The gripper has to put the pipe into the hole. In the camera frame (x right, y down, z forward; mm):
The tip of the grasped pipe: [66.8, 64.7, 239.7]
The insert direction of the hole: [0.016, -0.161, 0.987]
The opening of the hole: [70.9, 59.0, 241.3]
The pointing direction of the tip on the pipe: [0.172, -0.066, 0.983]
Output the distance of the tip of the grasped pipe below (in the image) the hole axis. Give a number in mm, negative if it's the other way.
5.3

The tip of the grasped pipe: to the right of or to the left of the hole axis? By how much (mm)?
4.0 mm left

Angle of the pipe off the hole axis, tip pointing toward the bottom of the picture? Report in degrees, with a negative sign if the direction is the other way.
5

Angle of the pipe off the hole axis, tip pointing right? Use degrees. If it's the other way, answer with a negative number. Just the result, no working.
9
